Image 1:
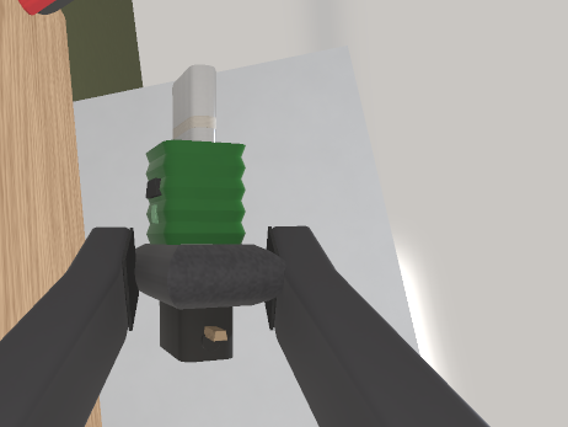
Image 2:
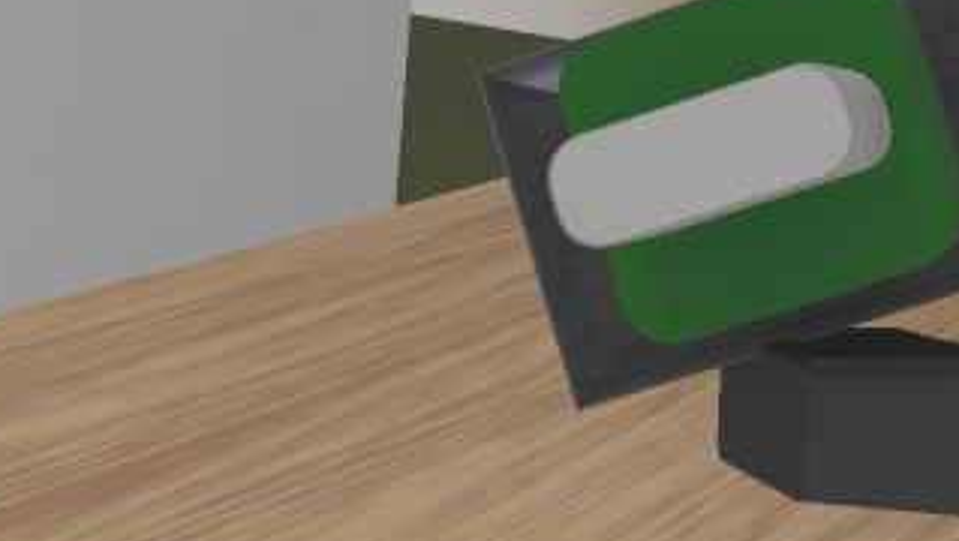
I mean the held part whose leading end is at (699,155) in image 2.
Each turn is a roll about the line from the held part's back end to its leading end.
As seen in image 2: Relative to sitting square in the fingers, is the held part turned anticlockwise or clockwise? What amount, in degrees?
Anticlockwise, 20°
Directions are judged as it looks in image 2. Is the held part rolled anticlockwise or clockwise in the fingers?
Anticlockwise
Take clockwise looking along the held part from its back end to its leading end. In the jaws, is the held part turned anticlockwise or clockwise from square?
Clockwise
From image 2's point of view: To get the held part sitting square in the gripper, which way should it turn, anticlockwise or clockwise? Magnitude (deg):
Clockwise, 20°
